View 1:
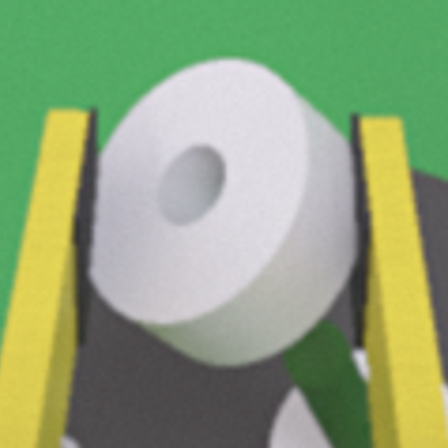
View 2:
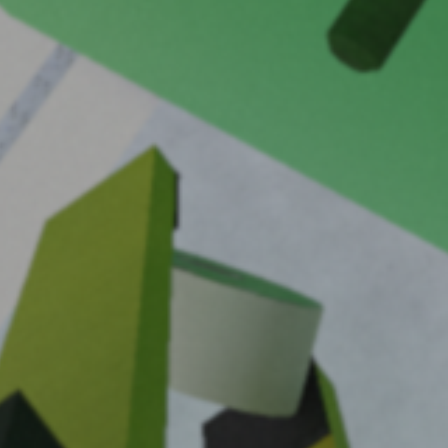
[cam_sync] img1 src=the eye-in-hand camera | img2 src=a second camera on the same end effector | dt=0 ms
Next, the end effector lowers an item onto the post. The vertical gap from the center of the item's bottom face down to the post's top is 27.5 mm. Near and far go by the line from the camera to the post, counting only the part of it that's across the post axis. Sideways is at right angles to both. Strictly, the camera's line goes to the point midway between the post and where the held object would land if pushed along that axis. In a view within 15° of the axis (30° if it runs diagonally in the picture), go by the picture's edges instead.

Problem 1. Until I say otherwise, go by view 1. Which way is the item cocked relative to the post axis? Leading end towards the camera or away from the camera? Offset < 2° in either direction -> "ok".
Towards
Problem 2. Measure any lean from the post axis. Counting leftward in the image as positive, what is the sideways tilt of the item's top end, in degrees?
16°
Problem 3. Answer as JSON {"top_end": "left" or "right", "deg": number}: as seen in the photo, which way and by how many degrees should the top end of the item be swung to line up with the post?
{"top_end": "right", "deg": 16}
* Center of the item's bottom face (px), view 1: (252, 230)
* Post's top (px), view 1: (313, 348)
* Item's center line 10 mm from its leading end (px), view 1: (195, 187)
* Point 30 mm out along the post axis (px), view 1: (245, 218)
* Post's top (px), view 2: (347, 60)
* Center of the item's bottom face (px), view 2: (210, 267)
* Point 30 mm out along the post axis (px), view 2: (197, 287)
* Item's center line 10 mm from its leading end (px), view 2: (181, 362)
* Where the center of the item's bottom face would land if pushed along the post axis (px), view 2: (346, 60)
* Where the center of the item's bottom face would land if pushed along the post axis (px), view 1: (313, 347)
